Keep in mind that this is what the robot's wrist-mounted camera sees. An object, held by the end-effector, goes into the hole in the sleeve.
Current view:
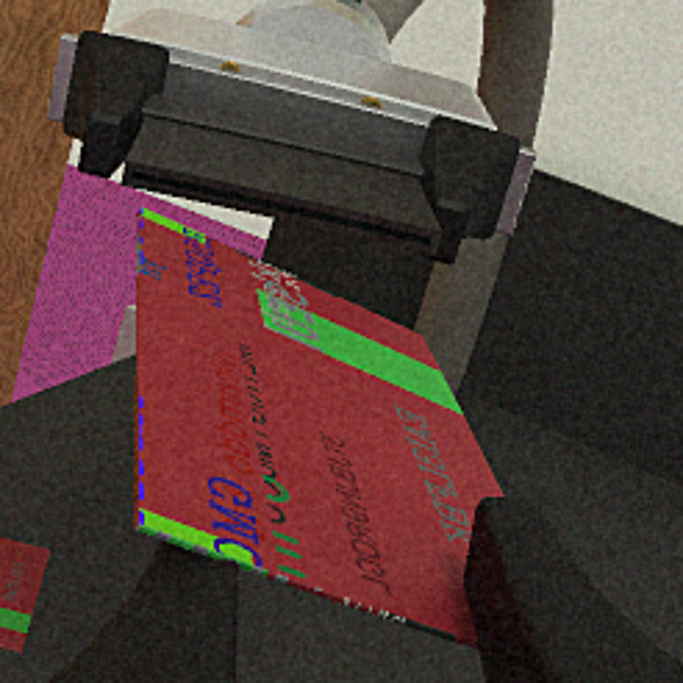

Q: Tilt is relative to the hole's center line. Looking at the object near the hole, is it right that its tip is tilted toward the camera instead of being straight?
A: Yes

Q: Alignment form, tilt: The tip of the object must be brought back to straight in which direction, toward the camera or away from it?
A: The tip must be brought back 2° away from the camera.

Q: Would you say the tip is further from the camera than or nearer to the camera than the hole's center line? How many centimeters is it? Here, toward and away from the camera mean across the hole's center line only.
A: further, 0.71 cm

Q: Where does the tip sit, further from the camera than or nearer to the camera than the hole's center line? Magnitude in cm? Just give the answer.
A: further, 0.71 cm

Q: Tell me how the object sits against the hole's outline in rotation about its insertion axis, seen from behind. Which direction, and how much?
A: Clockwise, 15 degrees

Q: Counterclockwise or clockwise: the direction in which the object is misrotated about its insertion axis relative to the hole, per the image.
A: clockwise

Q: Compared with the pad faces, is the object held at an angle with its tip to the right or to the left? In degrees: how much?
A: left, 6°

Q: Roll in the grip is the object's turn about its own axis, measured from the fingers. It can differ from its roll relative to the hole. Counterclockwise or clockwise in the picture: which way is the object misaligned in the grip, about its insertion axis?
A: clockwise

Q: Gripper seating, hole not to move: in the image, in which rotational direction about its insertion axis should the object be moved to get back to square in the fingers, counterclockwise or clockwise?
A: Counterclockwise

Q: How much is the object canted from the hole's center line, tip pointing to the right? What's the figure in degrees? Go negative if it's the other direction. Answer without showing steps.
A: -6

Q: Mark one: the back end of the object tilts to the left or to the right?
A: right
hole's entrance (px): (283, 207)
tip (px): (286, 274)
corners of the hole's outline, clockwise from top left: (137, 171), (427, 236), (424, 244), (135, 179)
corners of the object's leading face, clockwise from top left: (148, 209), (415, 332), (413, 336), (145, 213)
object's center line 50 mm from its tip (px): (333, 429)
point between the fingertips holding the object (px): (356, 538)
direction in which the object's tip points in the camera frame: [-0.09, -0.45, 0.89]
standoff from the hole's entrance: 1.48 cm
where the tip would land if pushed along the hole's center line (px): (284, 245)
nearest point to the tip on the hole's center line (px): (284, 234)
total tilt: 6°
